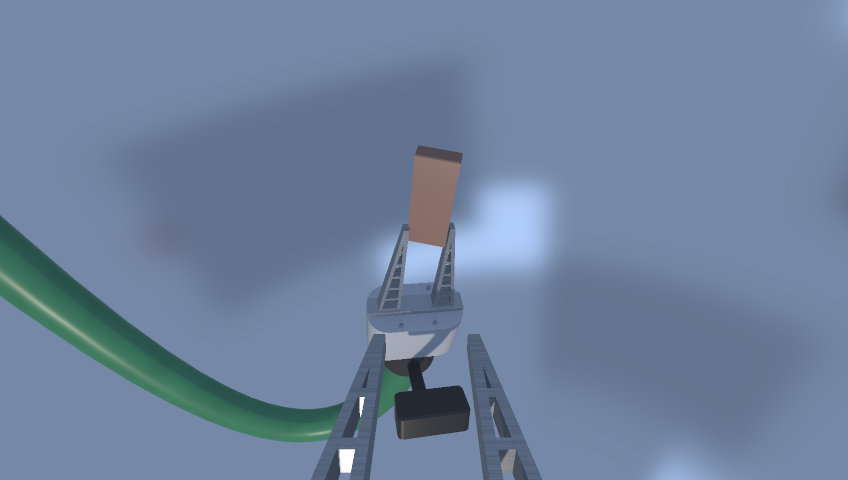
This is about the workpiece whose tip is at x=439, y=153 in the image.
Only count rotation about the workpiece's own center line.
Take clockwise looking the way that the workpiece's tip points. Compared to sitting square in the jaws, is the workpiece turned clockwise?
No
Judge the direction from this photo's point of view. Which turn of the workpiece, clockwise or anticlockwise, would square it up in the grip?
Anticlockwise
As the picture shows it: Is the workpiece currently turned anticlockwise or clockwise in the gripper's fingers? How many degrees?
19° clockwise
